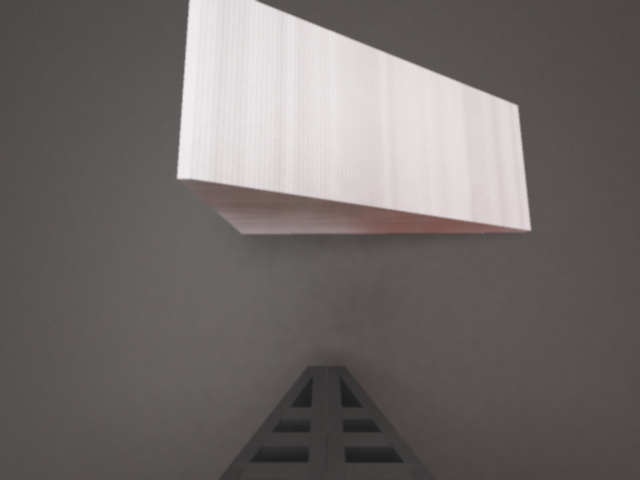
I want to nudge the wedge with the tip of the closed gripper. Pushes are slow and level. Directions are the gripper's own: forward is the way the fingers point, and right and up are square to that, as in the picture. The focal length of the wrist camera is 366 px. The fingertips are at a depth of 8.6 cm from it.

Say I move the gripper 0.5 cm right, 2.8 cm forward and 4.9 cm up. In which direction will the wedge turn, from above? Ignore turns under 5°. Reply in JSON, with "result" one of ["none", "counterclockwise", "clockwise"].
{"result": "none"}
